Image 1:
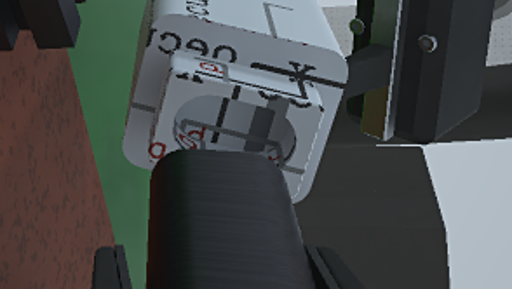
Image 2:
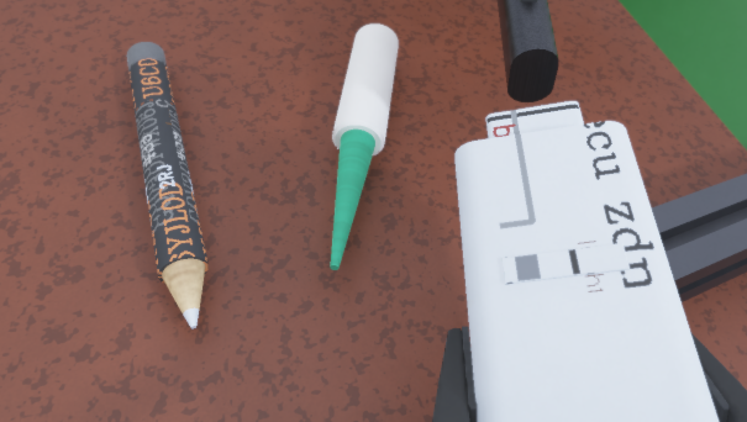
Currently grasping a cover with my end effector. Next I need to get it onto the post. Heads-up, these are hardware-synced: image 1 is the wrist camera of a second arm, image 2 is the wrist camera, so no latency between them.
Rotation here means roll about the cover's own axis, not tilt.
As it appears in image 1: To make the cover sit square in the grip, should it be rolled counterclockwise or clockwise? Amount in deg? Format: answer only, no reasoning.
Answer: 11° counterclockwise
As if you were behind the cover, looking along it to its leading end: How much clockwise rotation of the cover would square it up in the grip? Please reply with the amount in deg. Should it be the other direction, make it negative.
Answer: 11
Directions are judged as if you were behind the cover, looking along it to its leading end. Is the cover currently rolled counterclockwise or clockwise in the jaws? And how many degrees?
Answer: 11° counterclockwise
